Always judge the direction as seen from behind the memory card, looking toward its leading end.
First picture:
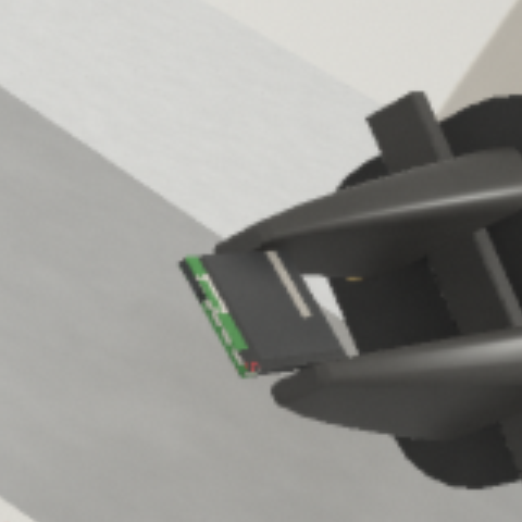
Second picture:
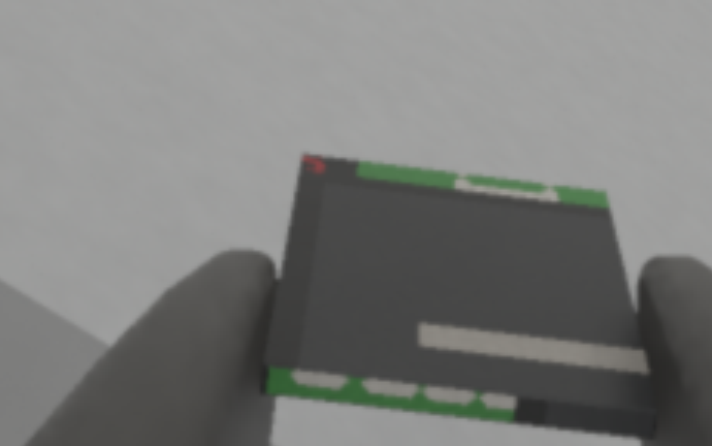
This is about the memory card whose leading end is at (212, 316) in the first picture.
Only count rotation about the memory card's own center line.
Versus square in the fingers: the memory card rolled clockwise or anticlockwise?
clockwise
